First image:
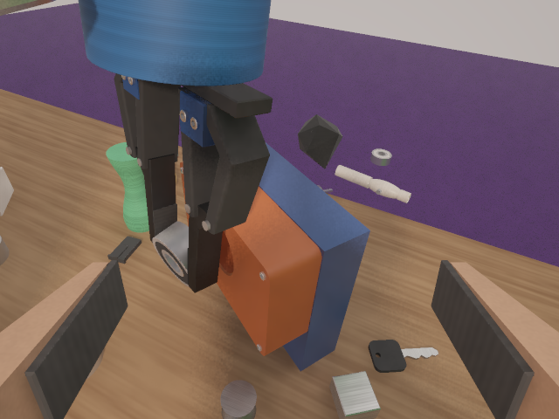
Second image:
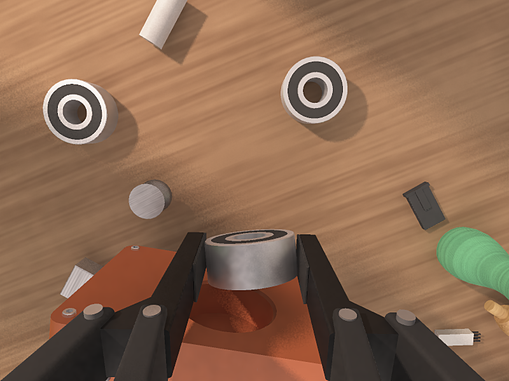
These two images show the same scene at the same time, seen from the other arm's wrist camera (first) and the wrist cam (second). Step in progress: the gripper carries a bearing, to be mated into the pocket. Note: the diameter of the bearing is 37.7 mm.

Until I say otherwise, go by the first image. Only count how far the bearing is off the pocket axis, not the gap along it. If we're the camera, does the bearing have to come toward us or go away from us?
toward us

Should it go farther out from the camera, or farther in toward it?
Farther in toward the camera, 8.3 mm.

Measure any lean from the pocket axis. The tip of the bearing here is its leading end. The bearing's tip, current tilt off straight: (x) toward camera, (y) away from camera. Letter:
y

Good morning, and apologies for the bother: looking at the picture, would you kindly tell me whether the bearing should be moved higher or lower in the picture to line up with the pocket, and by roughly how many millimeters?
Lower, by 3.8 mm

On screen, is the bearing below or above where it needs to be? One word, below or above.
above

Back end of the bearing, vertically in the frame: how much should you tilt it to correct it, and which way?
17.1°, up

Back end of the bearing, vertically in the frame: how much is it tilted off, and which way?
17.1°, down
